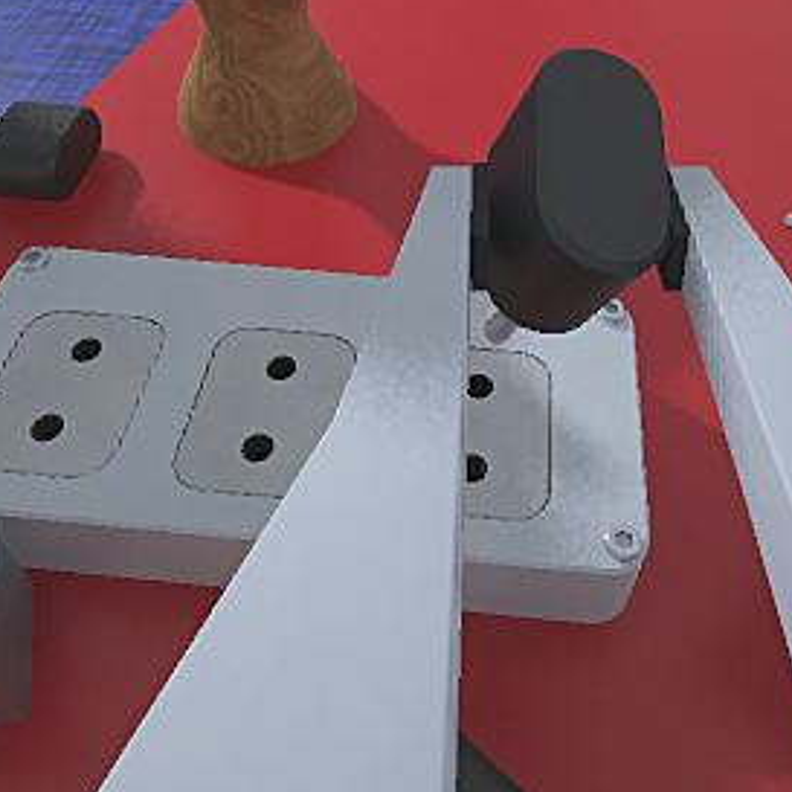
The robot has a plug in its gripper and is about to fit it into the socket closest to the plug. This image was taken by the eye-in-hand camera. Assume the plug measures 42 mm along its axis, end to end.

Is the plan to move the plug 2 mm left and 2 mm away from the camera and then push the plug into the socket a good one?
No. Swing the plug's tail end 17 degrees left and 16 degrees away from the camera, pivoting on its tip. Turn it 5 degrees clockwise, as seen from its tail end. Then make that move, and push it straight in.
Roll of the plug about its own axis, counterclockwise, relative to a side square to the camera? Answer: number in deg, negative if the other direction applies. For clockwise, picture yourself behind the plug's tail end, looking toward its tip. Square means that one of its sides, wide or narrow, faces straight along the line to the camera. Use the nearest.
+35
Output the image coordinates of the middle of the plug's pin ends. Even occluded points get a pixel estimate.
[496, 277]
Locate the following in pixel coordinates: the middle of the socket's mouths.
[475, 425]
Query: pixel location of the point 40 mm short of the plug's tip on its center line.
[601, 154]
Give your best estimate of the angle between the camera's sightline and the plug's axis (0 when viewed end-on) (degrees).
31 degrees
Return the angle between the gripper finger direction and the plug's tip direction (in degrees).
63 degrees
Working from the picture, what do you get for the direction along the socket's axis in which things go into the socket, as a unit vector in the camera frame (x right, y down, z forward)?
[-0.05, 0.73, 0.68]
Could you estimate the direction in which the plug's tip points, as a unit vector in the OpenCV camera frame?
[-0.31, 0.48, 0.82]
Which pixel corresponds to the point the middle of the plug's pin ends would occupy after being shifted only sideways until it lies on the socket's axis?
[488, 268]
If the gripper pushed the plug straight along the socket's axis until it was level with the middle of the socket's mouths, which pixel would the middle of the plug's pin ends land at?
[481, 434]
